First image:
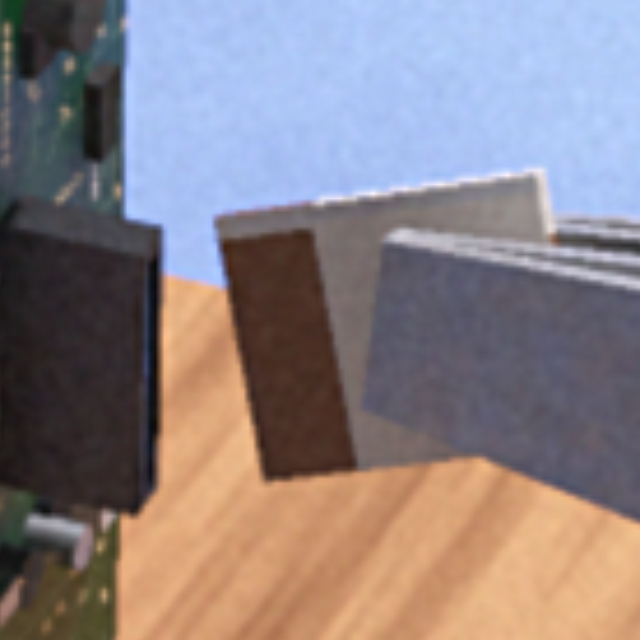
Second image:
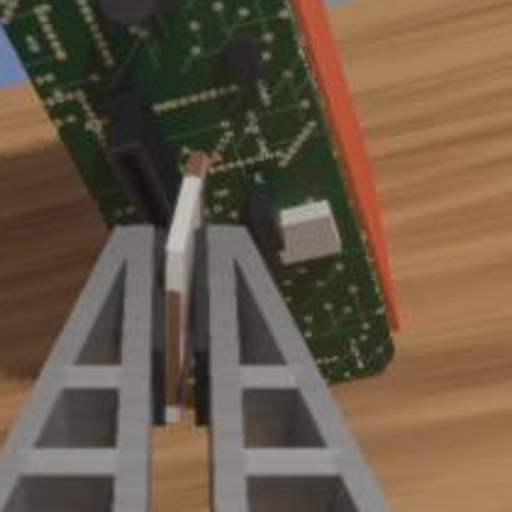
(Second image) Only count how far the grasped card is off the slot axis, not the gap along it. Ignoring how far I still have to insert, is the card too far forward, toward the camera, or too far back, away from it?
It's too far forward.
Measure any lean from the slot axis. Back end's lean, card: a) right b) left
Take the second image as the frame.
b
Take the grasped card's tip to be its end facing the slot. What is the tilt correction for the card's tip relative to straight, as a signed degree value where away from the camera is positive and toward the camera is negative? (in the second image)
-20.4°
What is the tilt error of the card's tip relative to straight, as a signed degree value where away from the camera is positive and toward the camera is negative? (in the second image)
+20.4°
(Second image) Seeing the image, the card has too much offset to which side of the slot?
The right
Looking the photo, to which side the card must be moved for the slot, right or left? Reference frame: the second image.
Left
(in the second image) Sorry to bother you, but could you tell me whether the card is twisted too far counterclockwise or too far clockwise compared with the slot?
Clockwise
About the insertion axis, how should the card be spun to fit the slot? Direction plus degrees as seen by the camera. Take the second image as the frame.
CCW 18.2°
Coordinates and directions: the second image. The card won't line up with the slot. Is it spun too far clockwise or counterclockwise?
It's spun 18.2° too far clockwise.
